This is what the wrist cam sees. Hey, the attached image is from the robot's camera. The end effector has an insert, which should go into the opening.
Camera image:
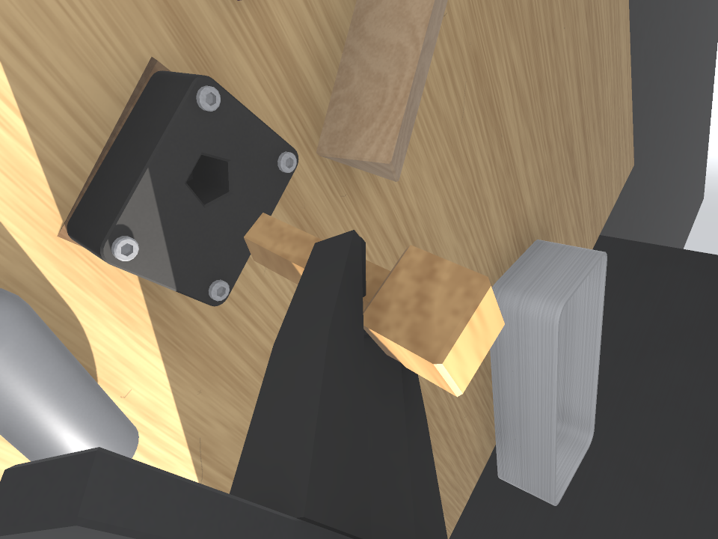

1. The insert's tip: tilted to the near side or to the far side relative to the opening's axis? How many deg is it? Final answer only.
4° to the near side
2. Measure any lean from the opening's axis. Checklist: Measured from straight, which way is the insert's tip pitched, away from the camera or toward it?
The tip is pitched 4° toward the camera.
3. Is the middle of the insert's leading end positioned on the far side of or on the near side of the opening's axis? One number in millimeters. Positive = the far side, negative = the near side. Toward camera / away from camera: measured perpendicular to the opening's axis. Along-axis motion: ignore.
2.8
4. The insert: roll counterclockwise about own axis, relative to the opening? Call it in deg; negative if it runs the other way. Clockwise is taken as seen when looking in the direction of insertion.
-11
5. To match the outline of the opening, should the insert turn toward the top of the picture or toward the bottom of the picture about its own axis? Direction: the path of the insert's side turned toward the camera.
Down
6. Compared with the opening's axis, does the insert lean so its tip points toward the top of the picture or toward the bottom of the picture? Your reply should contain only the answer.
Up
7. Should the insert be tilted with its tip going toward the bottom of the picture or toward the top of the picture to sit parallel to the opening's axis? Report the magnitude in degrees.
3° down
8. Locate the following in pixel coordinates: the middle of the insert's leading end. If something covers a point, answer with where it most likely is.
(263, 236)
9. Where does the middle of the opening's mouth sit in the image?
(211, 179)
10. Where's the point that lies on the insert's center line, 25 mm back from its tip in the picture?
(332, 270)
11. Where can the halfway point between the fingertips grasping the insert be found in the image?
(360, 263)
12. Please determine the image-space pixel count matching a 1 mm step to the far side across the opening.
3.1
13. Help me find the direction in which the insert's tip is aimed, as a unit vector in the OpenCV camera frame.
[-0.74, -0.36, 0.56]
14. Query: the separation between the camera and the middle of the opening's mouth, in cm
16.0 cm
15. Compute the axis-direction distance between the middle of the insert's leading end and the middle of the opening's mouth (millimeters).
26.7
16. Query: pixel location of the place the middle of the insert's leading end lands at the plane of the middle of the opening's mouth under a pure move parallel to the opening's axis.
(208, 213)
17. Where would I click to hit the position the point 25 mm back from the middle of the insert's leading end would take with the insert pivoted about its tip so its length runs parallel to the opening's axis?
(329, 263)
